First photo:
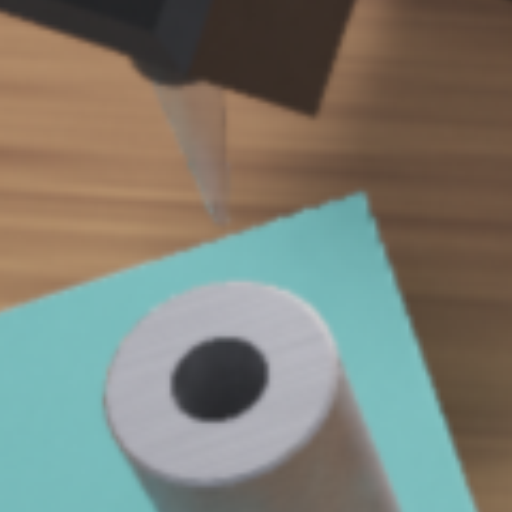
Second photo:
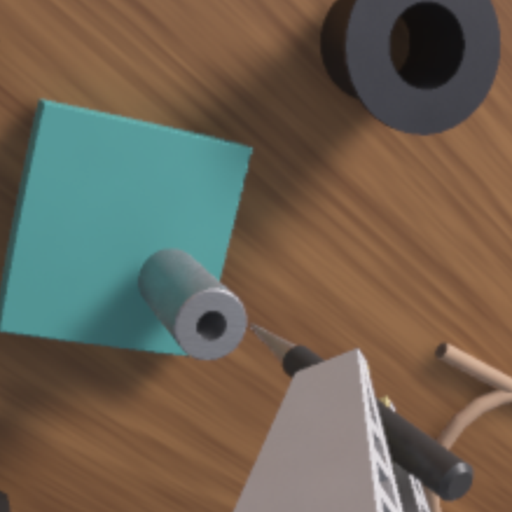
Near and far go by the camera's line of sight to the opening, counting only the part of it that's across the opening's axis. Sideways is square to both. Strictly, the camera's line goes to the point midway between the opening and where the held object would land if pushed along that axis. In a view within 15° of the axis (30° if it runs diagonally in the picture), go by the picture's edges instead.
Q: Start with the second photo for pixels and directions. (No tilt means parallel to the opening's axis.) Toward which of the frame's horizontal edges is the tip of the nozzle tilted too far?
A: Toward the top edge
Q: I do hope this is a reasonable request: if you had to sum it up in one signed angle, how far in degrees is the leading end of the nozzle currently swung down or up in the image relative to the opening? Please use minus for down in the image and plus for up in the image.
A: +2.2°
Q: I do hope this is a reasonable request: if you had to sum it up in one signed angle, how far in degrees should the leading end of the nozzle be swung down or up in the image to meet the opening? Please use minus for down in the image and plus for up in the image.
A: -2.2°
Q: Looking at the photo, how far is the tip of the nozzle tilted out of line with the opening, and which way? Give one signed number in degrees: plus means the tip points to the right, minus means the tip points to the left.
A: -5.6°
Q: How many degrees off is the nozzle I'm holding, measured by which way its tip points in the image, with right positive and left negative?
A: -5.6°
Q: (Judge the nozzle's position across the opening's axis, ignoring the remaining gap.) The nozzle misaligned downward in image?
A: No
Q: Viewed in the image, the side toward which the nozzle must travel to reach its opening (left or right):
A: Left
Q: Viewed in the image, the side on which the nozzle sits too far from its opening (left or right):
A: Right
